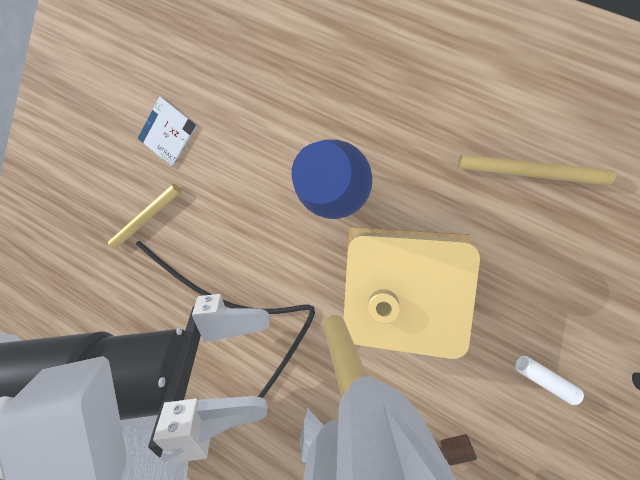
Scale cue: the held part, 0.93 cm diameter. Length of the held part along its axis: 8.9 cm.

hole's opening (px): [383, 309]
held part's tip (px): [334, 324]
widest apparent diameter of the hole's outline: 16 px
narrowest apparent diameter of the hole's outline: 15 px
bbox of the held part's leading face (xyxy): [323, 314, 344, 334]
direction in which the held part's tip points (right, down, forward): [-0.12, -0.21, 0.97]
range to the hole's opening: 18.3 cm
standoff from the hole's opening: 60.3 mm
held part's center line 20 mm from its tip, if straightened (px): [325, 348]
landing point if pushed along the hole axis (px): [349, 286]
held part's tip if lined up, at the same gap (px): [386, 360]

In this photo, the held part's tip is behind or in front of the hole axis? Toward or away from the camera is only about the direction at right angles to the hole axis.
in front

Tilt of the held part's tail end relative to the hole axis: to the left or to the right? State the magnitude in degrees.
19° right

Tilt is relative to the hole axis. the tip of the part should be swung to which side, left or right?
right

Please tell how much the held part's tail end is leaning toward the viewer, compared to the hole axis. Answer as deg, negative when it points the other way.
-3

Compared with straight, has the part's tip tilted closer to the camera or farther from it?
Closer to the camera.
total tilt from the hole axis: 20°
